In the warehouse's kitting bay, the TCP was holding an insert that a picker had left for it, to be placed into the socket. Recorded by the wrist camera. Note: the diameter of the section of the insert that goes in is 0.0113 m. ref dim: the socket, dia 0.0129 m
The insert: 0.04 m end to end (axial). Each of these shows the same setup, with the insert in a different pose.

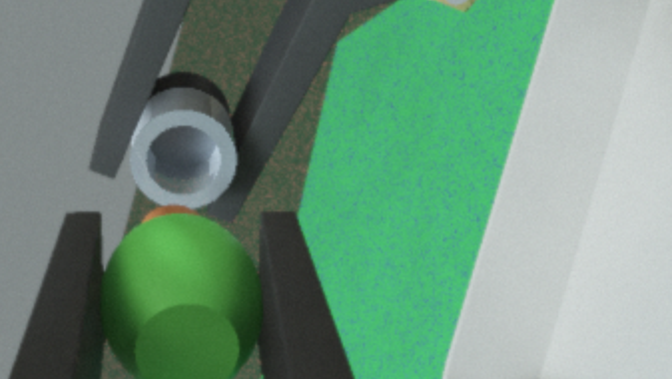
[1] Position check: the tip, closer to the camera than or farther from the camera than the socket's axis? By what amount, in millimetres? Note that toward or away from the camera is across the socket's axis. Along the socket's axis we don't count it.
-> farther, 7.1 mm
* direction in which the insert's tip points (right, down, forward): [-0.05, -0.34, 0.94]

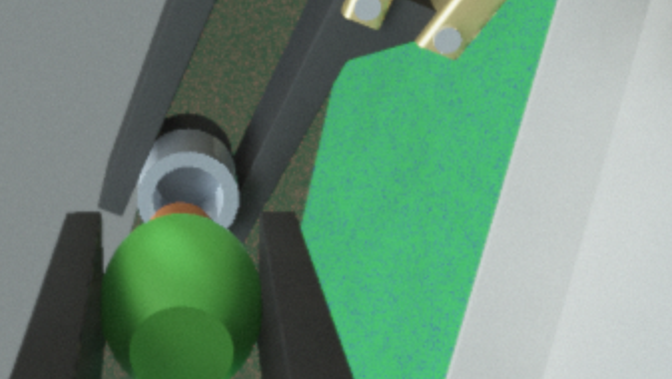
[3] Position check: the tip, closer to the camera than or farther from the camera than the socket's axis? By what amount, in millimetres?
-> closer, 2.8 mm
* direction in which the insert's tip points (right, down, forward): [0.00, -0.36, 0.93]

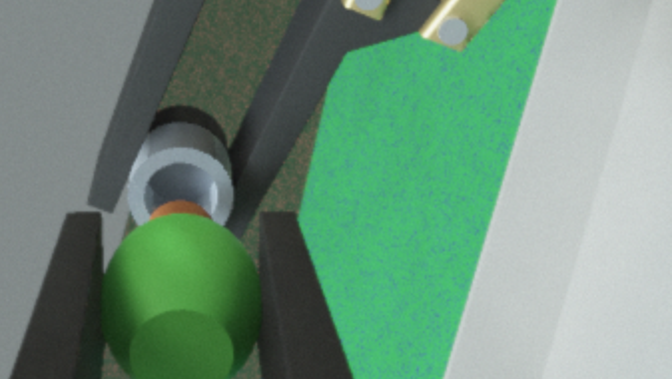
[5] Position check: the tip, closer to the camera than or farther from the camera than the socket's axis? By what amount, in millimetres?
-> 0.0 mm
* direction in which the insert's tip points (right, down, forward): [0.00, -0.38, 0.93]

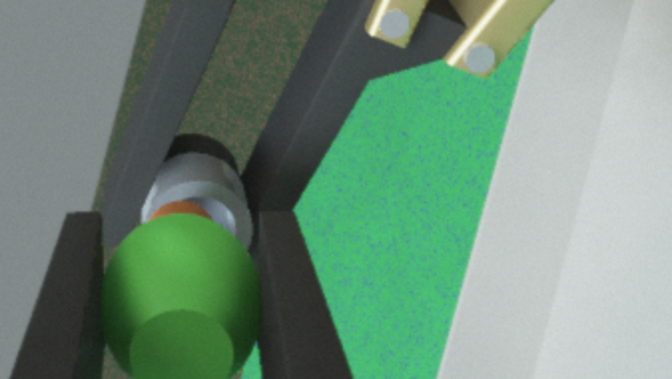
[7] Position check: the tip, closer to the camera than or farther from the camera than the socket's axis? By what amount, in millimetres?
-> closer, 3.0 mm
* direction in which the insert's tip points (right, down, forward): [0.00, -0.38, 0.93]

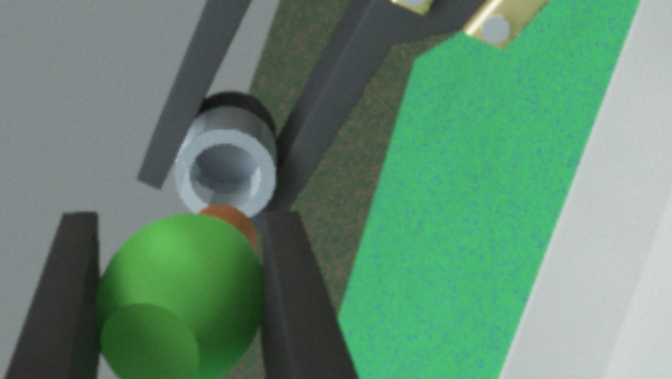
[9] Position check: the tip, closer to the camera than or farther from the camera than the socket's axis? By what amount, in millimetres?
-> farther, 0.5 mm
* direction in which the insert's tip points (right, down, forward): [0.30, -0.34, 0.89]

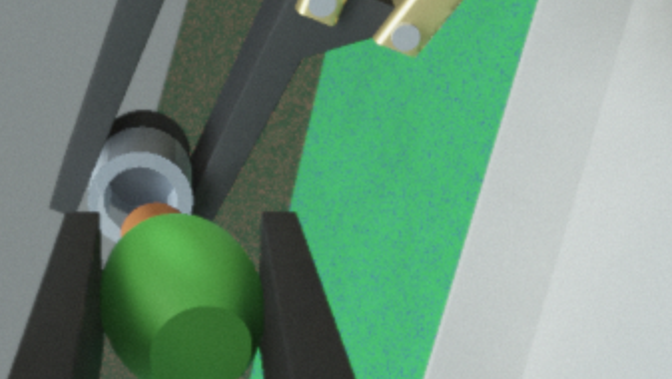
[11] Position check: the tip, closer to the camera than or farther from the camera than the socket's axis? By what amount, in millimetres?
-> closer, 1.3 mm
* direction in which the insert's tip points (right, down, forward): [-0.18, -0.36, 0.92]

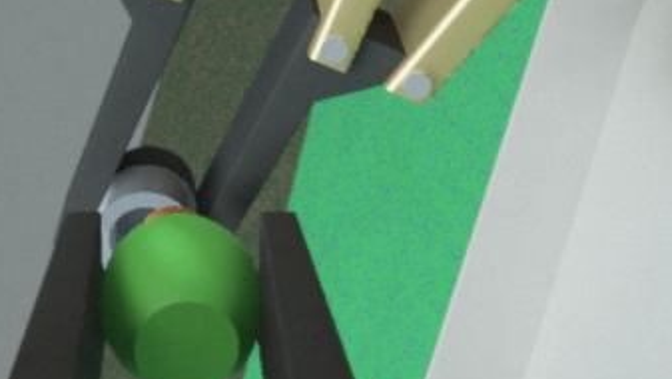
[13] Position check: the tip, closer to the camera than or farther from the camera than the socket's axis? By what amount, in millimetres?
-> closer, 6.5 mm
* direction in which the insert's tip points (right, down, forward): [-0.05, -0.33, 0.94]

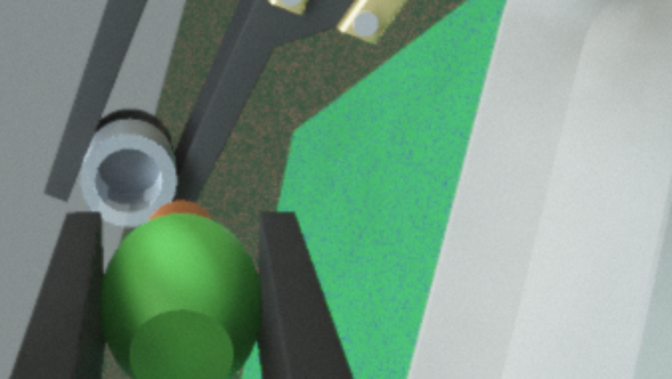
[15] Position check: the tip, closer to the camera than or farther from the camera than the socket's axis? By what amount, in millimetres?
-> closer, 1.3 mm
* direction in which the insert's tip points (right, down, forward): [0.00, -0.38, 0.93]
